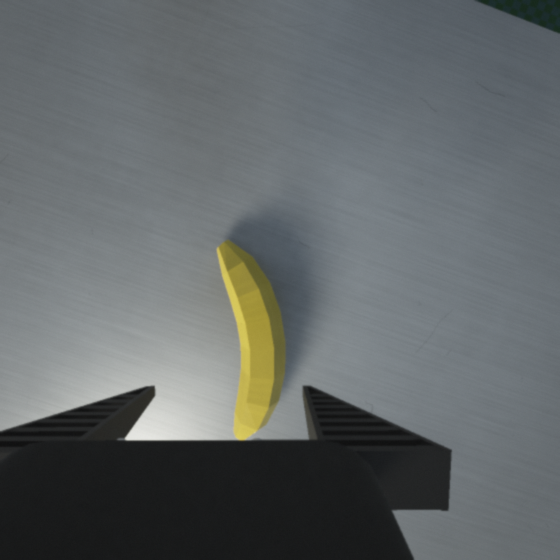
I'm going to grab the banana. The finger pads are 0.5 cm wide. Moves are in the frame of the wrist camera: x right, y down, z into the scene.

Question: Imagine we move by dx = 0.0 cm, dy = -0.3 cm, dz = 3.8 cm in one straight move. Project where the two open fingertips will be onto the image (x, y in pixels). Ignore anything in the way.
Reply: (183, 360) and (296, 360)

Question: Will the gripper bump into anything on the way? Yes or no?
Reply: No

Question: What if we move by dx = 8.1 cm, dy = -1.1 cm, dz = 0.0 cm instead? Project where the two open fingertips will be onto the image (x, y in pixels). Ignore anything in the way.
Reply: (331, 366) and (477, 366)

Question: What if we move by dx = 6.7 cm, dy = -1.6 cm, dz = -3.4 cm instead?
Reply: (307, 383) and (504, 382)

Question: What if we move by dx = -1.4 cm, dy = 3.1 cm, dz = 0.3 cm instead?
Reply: (129, 452) and (272, 452)

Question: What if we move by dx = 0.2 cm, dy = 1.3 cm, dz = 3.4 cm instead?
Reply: (184, 390) and (300, 390)

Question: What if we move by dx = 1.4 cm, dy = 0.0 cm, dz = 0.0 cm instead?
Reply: (184, 390) and (331, 390)

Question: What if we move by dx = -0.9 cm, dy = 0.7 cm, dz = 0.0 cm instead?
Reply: (135, 406) and (282, 406)
